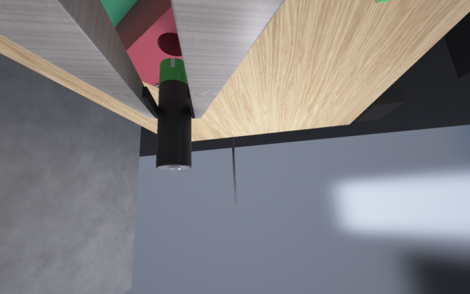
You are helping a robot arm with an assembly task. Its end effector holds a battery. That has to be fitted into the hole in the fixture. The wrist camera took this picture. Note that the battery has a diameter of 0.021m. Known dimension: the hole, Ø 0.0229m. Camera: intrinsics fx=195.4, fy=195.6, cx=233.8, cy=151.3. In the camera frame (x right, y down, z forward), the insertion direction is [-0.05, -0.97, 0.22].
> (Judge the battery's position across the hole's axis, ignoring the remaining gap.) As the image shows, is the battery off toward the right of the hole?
Yes
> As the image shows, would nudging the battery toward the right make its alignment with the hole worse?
Yes
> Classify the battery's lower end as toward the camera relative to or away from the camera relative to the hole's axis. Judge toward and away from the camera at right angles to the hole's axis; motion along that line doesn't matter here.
toward
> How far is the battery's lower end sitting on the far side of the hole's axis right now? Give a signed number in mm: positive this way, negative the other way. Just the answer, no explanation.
-3
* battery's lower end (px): [175, 67]
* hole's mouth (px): [174, 45]
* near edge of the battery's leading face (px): [176, 57]
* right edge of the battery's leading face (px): [191, 70]
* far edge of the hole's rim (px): [174, 56]
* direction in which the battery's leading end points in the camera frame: [-0.05, -0.97, 0.22]
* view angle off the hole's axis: 49.4°
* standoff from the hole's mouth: 20 mm
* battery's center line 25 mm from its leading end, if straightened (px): [175, 100]
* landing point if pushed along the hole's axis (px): [176, 43]
